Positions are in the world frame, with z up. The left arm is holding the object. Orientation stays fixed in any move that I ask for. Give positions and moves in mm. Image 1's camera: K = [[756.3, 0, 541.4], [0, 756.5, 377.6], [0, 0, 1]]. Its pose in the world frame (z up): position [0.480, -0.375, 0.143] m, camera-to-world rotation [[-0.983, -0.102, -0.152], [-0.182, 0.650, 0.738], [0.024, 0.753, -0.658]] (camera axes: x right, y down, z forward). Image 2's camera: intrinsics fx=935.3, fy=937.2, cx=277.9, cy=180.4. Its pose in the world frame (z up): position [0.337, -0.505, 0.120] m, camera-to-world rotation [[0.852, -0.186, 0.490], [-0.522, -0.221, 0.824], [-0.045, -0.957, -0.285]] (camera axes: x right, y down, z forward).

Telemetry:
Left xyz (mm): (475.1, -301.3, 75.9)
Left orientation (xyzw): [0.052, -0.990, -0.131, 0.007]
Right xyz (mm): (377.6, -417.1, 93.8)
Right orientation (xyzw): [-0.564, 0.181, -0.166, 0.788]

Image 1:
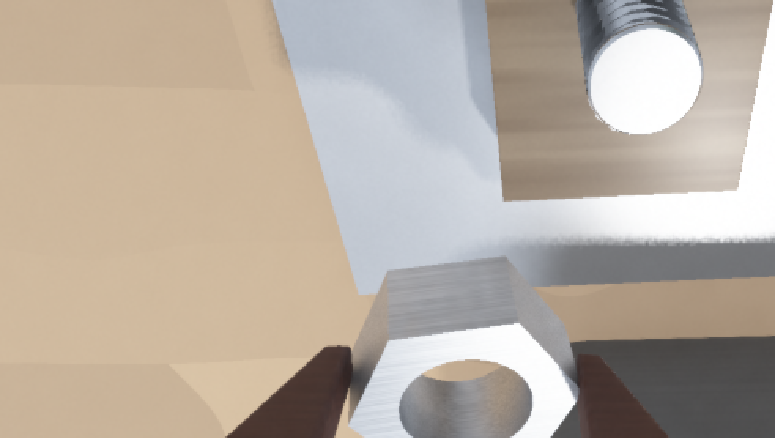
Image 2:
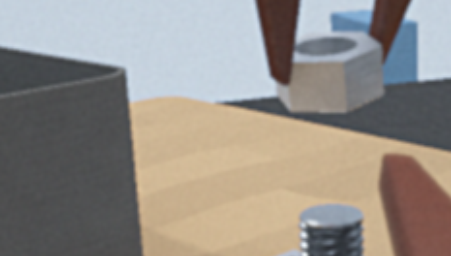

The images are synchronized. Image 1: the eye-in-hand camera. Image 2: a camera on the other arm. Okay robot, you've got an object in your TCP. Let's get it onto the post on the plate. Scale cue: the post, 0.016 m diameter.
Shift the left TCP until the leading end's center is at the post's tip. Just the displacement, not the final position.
(-20.6, -29.5, -21.2)
